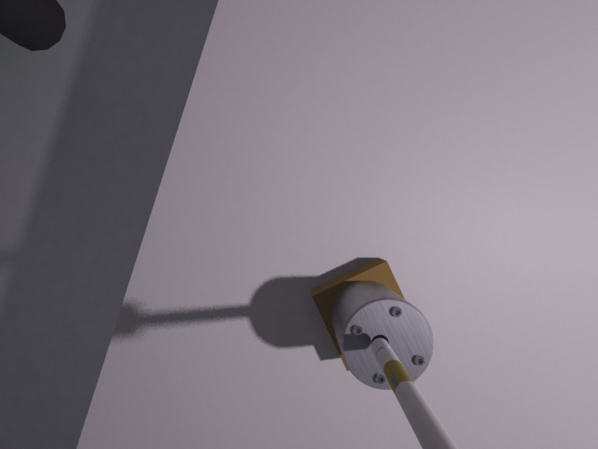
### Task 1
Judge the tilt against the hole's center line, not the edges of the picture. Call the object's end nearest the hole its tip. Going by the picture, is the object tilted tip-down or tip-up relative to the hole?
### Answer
tip-up
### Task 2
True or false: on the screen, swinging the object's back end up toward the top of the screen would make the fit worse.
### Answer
False
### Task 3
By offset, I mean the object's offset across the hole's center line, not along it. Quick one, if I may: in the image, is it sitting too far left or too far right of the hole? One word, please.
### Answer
left
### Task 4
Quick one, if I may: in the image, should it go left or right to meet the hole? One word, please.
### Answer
right
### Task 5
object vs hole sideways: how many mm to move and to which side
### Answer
2.6 mm, right
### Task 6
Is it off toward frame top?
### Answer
Yes
